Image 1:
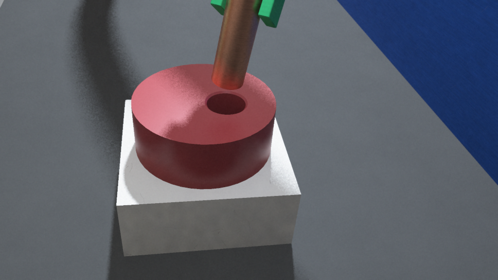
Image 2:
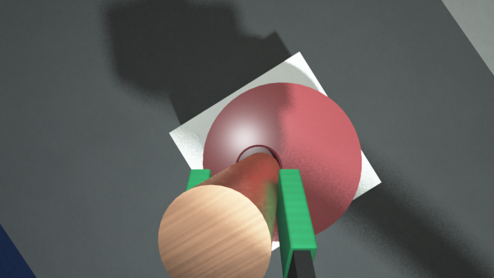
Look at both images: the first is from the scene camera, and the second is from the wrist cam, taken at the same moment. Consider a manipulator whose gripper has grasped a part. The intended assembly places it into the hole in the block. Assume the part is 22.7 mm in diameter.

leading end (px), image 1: [227, 80]
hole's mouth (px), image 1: [226, 102]
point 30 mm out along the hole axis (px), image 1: [228, 65]
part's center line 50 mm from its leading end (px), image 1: [242, 14]
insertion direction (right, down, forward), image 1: [-0.06, 0.78, 0.62]
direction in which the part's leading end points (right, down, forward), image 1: [-0.21, 0.73, 0.65]
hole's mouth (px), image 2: [258, 168]
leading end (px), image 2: [260, 172]
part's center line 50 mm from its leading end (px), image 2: [248, 190]
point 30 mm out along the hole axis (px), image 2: [261, 174]
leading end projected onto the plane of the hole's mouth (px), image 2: [258, 168]
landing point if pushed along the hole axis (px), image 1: [226, 102]
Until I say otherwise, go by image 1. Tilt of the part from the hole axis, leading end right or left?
left
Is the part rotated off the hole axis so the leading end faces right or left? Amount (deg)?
left, 9°
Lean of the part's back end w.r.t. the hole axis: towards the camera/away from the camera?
towards
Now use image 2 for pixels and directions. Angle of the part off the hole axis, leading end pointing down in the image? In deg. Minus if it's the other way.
-1
